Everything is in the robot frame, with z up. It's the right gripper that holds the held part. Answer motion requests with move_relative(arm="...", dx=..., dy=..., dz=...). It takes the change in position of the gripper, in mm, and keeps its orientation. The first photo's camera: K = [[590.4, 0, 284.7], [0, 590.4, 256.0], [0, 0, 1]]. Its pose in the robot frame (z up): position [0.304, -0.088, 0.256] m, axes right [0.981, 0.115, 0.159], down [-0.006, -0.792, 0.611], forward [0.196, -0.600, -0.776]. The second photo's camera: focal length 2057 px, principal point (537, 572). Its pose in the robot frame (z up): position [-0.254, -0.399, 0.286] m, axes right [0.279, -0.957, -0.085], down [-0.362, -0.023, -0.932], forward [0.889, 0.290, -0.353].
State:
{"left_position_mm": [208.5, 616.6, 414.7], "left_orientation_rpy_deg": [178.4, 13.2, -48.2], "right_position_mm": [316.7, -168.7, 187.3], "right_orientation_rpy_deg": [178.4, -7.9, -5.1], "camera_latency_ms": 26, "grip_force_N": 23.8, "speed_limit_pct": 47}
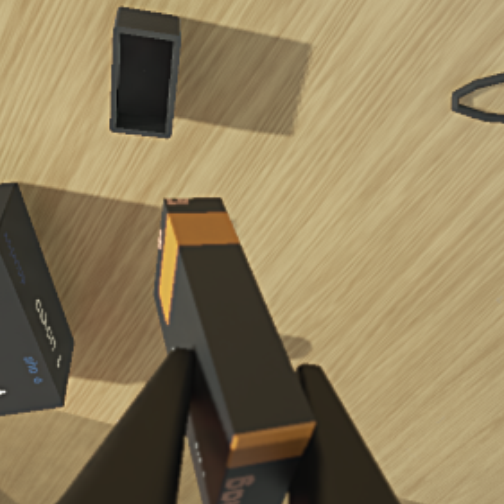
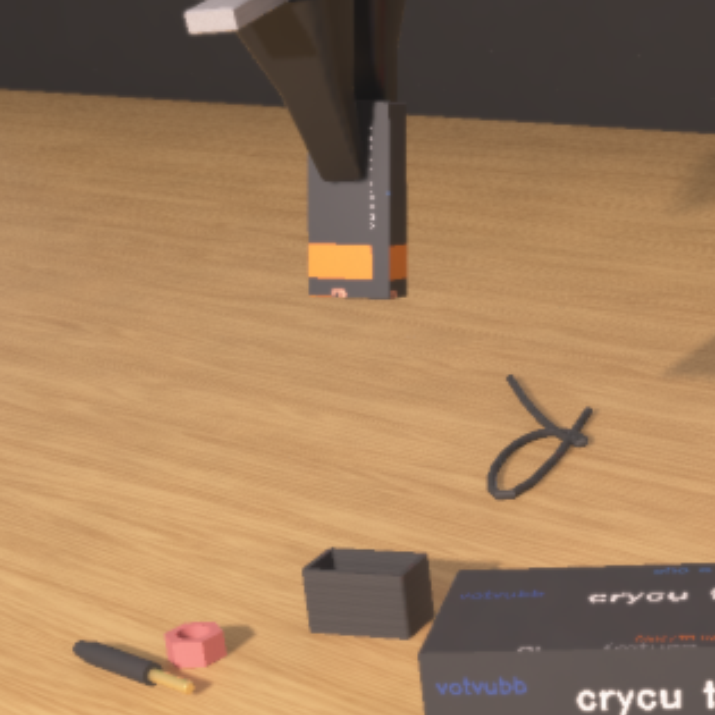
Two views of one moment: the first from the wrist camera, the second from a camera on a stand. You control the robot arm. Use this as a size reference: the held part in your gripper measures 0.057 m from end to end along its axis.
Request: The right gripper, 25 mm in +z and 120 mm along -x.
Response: move_relative(arm="right", dx=-120.0, dy=0.0, dz=25.0)
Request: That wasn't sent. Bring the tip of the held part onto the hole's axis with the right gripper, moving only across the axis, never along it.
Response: move_relative(arm="right", dx=-10.8, dy=3.7, dz=0.0)
